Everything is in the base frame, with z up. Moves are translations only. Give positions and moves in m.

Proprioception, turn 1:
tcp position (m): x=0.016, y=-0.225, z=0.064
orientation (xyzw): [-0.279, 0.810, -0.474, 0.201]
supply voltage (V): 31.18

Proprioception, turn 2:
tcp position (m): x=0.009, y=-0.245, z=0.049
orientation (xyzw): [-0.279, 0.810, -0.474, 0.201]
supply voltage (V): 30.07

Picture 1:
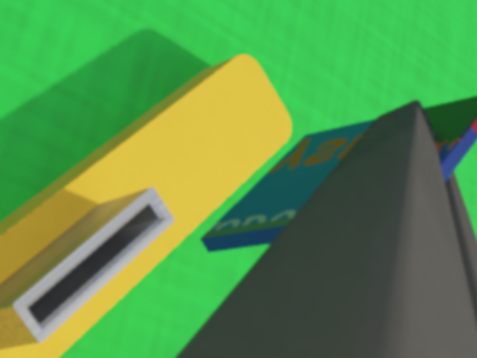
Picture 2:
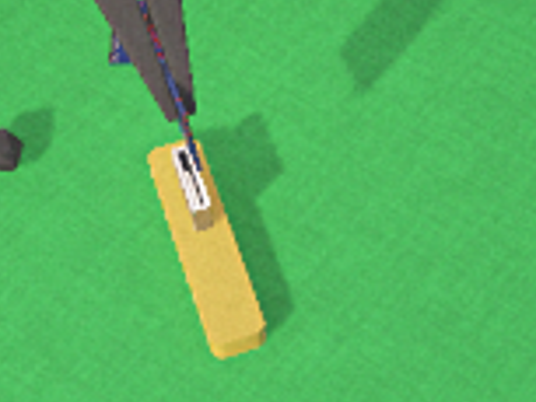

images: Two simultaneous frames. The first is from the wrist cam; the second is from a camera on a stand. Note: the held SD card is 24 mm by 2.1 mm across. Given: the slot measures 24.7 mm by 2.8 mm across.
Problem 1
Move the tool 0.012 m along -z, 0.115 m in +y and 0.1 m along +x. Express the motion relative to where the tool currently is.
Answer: x=0.100, y=0.115, z=-0.012
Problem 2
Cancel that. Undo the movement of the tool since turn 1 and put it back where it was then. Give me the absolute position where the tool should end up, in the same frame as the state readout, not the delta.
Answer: x=0.016, y=-0.225, z=0.064
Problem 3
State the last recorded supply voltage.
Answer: 30.07 V
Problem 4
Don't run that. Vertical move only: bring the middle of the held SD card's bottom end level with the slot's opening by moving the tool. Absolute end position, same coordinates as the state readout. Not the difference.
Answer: x=0.009, y=-0.245, z=0.021
